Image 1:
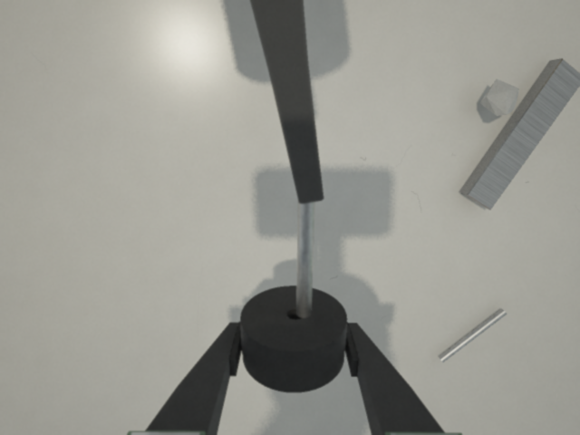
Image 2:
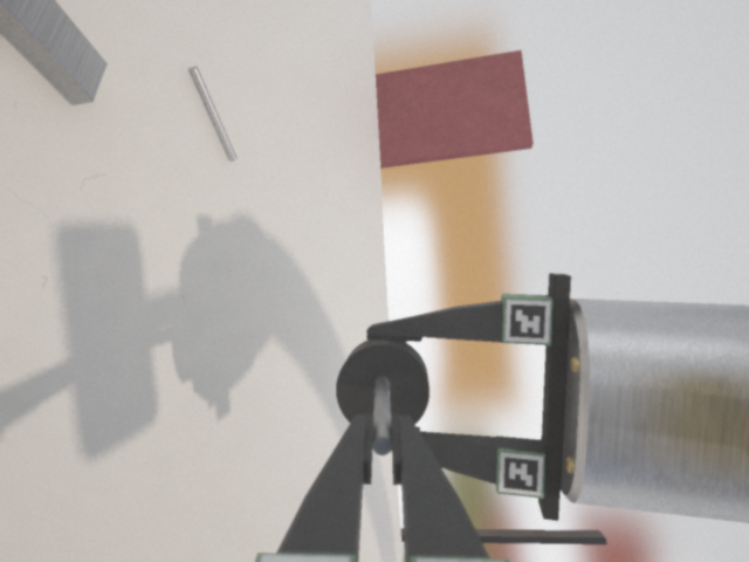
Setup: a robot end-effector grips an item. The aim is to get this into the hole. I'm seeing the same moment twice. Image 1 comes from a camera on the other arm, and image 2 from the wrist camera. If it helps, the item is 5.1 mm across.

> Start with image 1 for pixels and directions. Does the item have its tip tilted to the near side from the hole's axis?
No
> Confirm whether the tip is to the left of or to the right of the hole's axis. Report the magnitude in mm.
Right, 2.9 mm
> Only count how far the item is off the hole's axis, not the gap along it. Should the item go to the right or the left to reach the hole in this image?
The left
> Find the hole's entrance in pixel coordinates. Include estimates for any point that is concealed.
[295, 313]
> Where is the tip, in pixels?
[303, 312]
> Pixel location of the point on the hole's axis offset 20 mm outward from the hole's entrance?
[295, 260]
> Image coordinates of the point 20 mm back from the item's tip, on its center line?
[305, 262]
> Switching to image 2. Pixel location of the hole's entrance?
[381, 389]
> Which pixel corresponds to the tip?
[382, 382]
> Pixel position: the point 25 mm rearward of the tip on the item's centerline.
[382, 405]
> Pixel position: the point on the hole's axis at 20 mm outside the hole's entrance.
[378, 408]
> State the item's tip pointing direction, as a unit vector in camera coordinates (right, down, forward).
[0.01, -0.08, 1.00]
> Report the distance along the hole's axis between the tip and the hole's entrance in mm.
0.3 mm
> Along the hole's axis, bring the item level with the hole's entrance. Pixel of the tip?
[382, 382]
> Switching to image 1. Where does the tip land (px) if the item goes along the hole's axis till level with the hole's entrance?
[303, 313]
